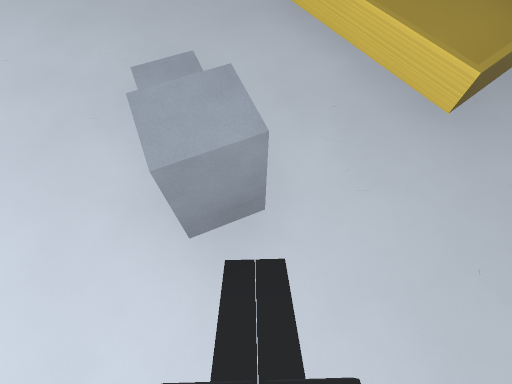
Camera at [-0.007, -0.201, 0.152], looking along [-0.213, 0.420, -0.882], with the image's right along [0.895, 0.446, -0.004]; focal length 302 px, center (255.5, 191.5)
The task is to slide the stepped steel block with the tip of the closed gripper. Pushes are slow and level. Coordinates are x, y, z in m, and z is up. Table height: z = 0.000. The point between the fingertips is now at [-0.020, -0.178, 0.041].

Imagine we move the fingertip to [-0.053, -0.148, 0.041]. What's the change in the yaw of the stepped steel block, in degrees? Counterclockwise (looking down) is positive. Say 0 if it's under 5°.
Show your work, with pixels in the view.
The push goes from [255, 271] to [216, 174].
In the view, it goes mostly up.
The center of mass is at [197, 141]. Projected to the push's height, it's at [191, 120].
The push's line passes through the center of mass.
Pushing up, through the center of mass, slides it with almost no turn.
Answer: 0

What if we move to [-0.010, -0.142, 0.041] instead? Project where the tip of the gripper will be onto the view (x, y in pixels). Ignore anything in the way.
[315, 204]

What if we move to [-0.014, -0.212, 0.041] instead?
[222, 378]
